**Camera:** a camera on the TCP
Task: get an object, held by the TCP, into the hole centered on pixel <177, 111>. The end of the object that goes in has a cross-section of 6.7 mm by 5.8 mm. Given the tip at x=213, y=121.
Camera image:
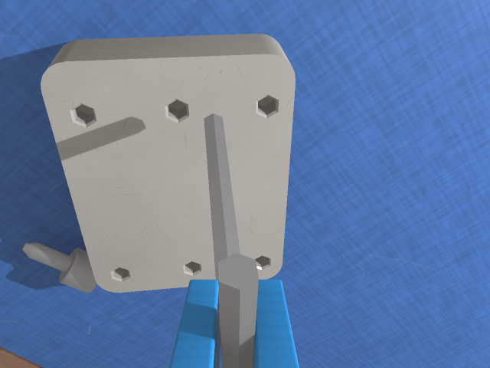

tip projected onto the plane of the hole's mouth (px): x=211, y=102
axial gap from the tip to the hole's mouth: 14 mm
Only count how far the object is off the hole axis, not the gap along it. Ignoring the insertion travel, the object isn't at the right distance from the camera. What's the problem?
It's too close to the camera.
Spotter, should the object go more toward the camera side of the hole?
No
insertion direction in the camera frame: [-0.12, -0.57, 0.81]
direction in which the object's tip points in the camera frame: [-0.11, -0.68, 0.72]
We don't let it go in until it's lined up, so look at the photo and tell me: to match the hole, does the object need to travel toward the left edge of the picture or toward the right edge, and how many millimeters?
Toward the left edge, 12 mm
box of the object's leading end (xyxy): [205, 114, 221, 128]
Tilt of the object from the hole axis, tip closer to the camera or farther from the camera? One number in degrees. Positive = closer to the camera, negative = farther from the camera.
+8
